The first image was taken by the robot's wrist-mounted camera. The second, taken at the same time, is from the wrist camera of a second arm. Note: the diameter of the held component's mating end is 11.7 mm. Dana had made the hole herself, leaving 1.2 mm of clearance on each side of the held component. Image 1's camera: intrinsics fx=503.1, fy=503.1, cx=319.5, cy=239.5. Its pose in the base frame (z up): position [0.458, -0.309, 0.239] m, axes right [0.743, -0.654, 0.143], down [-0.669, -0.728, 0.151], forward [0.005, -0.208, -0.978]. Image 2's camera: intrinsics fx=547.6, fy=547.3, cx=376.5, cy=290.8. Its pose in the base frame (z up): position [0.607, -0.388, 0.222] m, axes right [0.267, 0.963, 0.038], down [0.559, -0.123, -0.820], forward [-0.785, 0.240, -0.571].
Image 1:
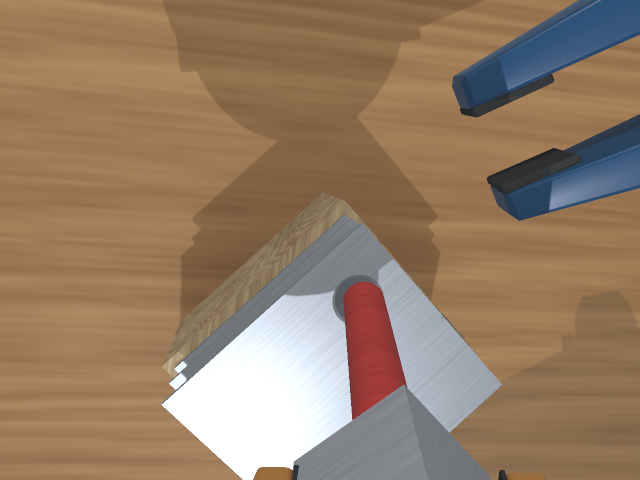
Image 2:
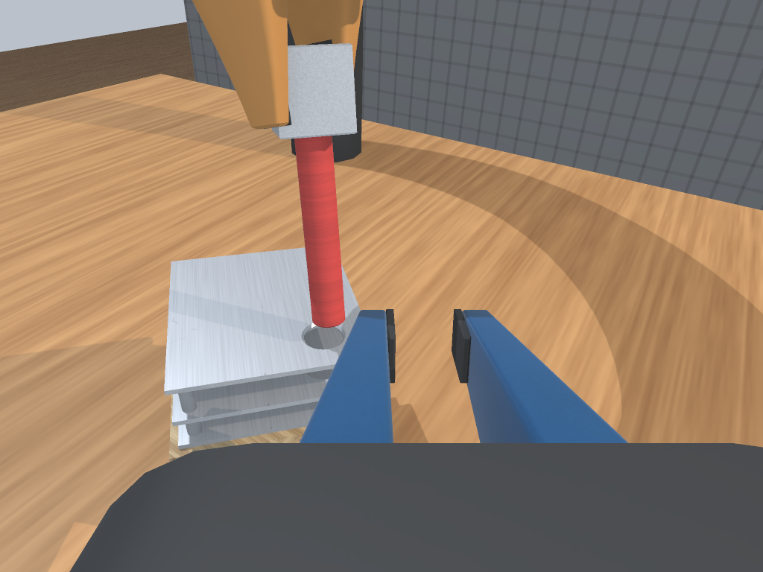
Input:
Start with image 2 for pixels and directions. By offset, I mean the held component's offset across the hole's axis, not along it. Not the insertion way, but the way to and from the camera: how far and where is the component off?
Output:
1.1 mm too close to the camera
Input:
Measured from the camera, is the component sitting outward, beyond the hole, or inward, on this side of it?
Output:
Inward
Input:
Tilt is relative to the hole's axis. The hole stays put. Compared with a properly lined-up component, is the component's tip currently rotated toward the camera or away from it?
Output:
The tip is rotated 12° toward the camera.
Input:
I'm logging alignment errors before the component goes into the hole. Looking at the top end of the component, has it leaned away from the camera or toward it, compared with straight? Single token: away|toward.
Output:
away
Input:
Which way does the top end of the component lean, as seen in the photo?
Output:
Left
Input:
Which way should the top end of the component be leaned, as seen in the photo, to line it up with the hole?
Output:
Right
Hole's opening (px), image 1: (358, 300)
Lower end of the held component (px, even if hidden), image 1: (363, 299)
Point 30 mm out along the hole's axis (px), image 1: (385, 333)
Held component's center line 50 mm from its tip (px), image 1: (381, 409)
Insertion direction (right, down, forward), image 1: [-0.14, -0.15, 0.98]
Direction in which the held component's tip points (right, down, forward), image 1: [0.01, -0.31, 0.95]
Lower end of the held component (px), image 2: (329, 321)
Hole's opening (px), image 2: (323, 335)
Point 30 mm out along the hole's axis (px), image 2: (321, 265)
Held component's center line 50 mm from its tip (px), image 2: (316, 180)
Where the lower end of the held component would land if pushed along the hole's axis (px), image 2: (329, 336)
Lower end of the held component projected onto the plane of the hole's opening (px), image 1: (358, 293)
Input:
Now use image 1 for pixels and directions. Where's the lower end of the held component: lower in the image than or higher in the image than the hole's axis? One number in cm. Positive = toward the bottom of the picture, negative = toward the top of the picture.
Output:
-0.23
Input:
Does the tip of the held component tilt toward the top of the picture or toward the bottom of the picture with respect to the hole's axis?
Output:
Up
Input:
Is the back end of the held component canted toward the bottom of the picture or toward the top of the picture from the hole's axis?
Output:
Down
